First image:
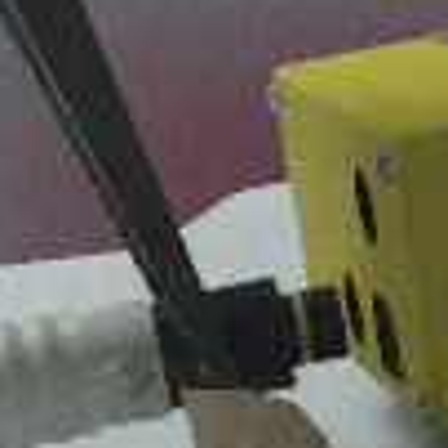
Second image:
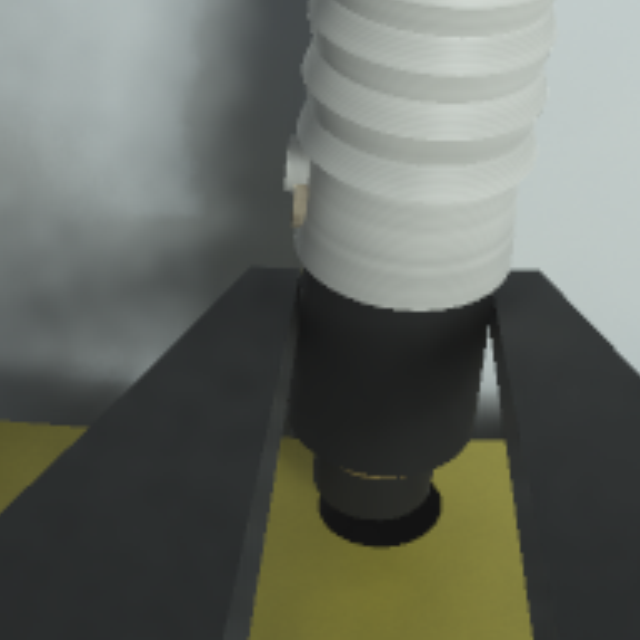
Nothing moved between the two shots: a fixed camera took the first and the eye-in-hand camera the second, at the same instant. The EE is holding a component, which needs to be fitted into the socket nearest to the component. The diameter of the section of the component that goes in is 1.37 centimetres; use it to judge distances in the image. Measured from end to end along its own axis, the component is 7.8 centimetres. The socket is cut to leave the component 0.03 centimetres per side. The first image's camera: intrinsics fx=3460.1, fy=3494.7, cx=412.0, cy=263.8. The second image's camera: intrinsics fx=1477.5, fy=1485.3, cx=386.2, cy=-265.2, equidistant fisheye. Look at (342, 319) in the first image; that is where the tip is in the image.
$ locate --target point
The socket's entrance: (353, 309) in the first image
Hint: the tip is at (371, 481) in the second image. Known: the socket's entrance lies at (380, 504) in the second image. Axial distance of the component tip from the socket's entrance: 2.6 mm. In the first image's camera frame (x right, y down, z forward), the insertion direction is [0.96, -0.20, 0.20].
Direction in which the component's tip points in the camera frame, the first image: [0.98, -0.20, 0.10]
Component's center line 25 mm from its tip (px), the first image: (208, 347)
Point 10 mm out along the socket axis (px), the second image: (380, 442)
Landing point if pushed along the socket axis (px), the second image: (371, 497)
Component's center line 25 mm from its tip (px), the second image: (394, 314)

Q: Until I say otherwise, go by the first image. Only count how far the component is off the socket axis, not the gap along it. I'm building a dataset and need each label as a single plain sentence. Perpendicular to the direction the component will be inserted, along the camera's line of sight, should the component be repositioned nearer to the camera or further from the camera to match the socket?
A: It should be repositioned further from the camera.

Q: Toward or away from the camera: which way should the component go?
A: Away from the camera

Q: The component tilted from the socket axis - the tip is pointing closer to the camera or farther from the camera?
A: Closer
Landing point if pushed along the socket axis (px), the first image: (356, 316)
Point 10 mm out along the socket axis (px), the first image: (301, 320)

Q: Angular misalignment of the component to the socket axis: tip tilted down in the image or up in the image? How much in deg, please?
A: 0 degrees

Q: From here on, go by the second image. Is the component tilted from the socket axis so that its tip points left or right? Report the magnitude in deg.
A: 6 degrees left

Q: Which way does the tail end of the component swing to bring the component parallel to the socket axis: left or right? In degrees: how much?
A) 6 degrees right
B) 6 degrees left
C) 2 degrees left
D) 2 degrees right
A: B
